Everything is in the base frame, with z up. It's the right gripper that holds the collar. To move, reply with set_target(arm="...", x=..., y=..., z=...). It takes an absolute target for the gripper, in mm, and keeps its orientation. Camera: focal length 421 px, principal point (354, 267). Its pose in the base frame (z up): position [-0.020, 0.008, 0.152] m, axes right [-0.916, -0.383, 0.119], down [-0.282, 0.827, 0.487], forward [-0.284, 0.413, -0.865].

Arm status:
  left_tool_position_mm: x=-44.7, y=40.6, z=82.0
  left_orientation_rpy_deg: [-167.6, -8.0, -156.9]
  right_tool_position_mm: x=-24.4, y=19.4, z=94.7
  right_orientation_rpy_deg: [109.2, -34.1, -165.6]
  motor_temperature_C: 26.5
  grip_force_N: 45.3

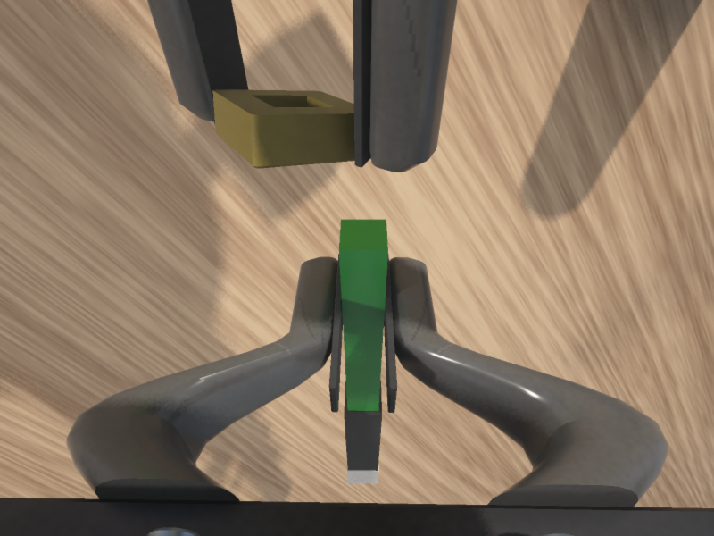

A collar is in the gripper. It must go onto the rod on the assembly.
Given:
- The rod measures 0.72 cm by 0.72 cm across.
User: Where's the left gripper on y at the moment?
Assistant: 40.6

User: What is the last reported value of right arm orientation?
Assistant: [109.2, -34.1, -165.6]
